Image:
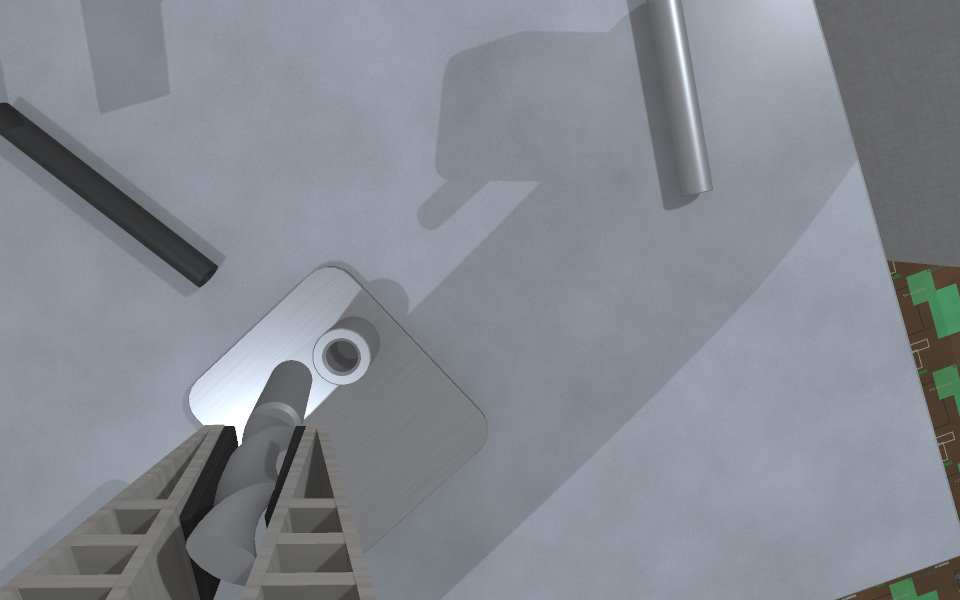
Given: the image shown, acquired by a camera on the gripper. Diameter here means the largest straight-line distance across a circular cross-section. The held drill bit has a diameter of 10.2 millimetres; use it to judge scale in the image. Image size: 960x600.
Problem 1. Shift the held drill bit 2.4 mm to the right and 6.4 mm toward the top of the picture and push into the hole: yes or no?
No. That move goes the wrong way. Tilt the held drill bit's rear end 9 degrees to the left, pivoting on its leading end. Move the held drill bit 2.4 mm to the right and 6.4 mm toward the bottom of the picture. Then slide it straight in.
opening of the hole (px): (341, 357)
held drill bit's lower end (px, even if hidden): (291, 379)
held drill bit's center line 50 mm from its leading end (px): (267, 445)
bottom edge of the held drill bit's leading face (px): (292, 394)
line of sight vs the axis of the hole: 15 degrees
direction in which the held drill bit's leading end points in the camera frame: [-0.19, -0.12, 0.97]
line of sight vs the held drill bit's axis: 14 degrees
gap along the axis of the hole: 57.9 mm
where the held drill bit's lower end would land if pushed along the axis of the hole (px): (333, 338)
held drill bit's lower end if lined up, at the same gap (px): (302, 403)
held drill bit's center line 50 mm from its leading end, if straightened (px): (221, 446)
